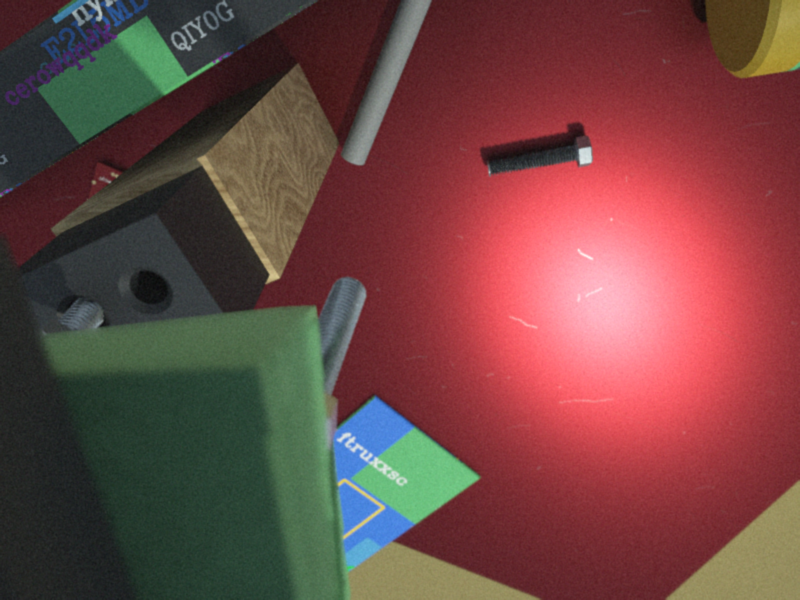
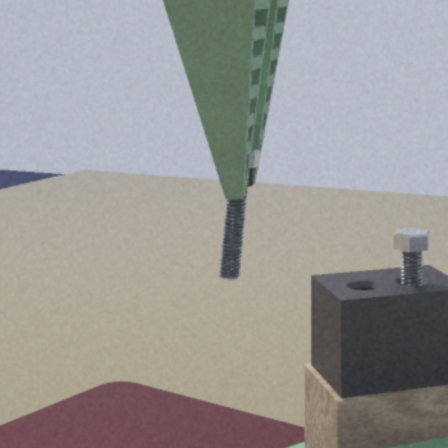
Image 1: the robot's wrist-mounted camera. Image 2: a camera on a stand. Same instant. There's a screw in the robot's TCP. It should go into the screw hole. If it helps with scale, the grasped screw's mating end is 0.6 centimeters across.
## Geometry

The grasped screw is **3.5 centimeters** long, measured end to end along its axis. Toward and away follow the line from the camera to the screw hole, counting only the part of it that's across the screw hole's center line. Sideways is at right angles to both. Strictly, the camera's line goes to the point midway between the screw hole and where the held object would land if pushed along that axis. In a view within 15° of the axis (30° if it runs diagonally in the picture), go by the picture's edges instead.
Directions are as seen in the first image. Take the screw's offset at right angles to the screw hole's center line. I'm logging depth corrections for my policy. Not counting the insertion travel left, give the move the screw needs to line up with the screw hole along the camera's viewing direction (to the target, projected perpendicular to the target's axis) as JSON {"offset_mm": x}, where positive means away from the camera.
{"offset_mm": 20}

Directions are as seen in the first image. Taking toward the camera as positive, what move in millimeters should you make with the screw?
-20 mm

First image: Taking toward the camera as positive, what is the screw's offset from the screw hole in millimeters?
20 mm

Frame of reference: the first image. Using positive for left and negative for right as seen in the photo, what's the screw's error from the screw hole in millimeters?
-31 mm

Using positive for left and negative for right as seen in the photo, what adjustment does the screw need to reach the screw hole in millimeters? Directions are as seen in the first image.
+31 mm

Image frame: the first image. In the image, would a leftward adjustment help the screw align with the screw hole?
Yes

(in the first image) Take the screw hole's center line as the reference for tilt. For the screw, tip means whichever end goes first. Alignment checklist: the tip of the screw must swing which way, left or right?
left

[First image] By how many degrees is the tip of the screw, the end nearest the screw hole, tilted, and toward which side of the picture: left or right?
3.5° to the right

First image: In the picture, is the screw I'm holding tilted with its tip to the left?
No

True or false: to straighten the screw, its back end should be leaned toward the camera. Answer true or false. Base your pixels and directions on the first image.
true

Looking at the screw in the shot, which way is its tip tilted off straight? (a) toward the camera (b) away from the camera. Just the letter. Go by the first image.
a
